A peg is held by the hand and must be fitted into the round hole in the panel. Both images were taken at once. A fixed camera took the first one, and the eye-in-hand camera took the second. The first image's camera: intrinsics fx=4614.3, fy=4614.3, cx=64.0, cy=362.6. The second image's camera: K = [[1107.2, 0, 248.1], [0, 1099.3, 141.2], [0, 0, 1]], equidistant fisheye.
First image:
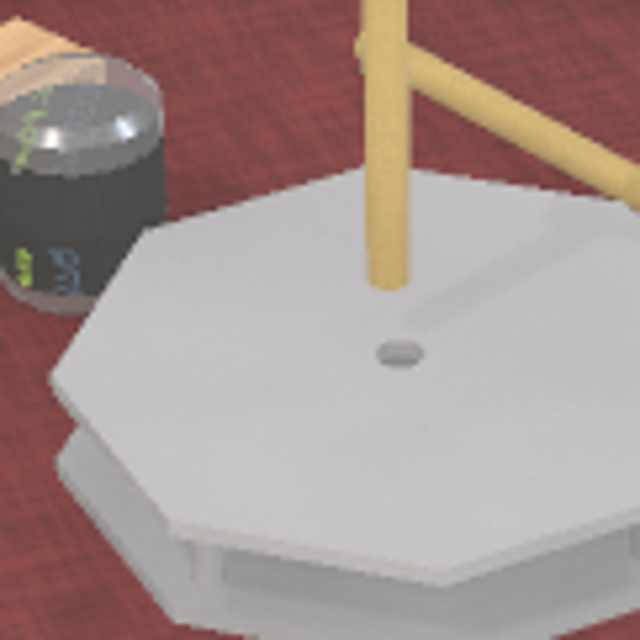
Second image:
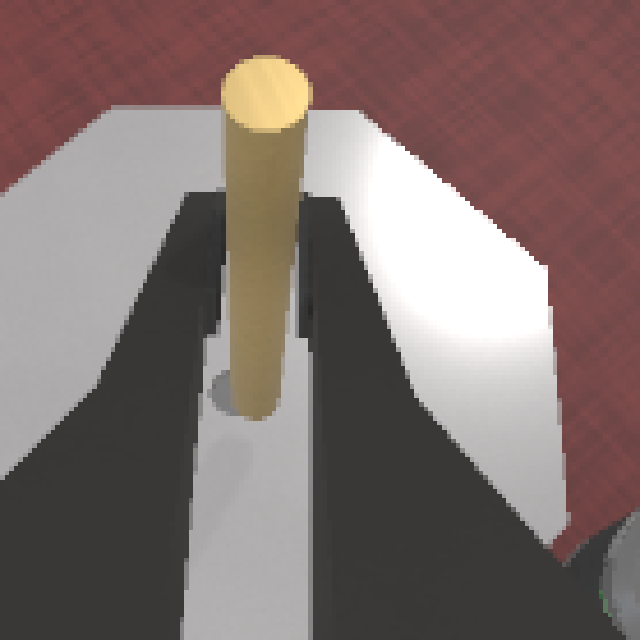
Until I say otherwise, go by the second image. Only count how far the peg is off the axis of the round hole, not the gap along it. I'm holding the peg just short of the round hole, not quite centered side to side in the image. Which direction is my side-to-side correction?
Leftward.
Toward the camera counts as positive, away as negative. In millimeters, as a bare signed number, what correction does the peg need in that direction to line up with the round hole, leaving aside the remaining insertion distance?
-3.6
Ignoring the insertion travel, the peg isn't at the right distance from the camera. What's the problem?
It's too close to the camera.
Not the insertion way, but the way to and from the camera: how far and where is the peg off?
3.6 mm too close to the camera
